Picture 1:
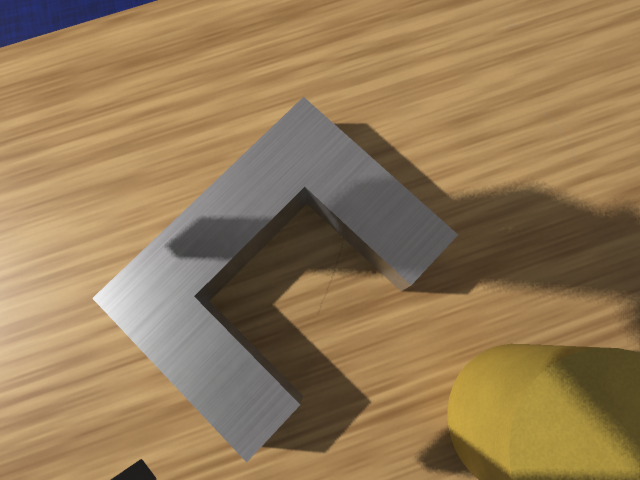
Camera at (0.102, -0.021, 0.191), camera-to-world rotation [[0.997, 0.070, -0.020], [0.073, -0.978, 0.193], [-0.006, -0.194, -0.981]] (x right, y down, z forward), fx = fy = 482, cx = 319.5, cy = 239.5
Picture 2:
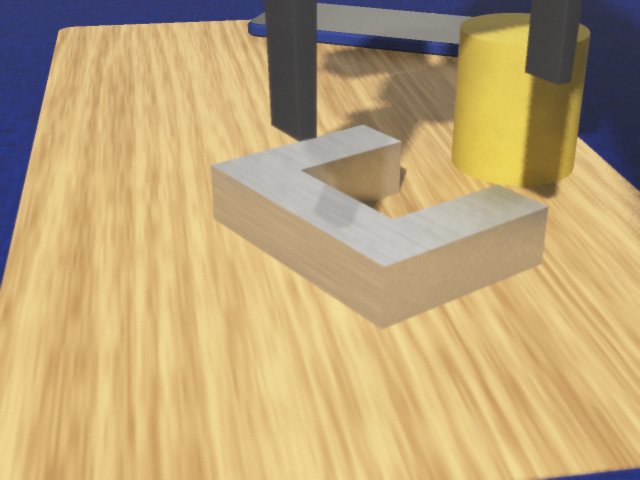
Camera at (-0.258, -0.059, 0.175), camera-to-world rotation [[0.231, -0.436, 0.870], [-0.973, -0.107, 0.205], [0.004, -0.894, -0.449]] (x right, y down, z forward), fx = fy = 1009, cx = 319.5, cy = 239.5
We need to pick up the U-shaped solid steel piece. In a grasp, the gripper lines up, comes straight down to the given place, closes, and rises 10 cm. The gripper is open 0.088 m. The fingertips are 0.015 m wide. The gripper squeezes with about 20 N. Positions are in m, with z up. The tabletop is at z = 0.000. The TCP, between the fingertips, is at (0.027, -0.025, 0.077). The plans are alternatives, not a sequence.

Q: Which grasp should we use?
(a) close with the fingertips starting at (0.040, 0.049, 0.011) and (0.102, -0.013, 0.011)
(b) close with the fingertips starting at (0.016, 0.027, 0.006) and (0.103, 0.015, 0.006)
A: (a)

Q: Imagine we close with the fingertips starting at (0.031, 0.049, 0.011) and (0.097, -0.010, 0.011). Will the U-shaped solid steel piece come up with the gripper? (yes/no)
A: yes

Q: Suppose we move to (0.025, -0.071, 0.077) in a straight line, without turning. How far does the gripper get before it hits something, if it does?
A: All the way
